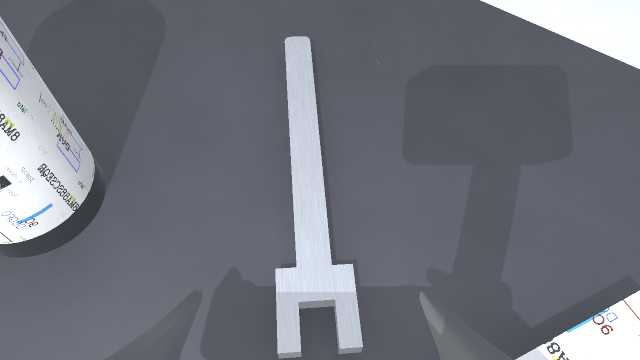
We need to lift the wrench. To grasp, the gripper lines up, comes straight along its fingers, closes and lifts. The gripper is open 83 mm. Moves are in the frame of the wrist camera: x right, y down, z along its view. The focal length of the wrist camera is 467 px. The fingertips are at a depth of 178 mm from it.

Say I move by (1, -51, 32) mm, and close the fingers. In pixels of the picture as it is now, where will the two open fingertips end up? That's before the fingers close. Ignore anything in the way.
(223, 163) and (407, 165)

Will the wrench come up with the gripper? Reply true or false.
false

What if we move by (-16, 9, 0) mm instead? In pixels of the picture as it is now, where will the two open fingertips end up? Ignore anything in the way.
(160, 317) and (378, 318)
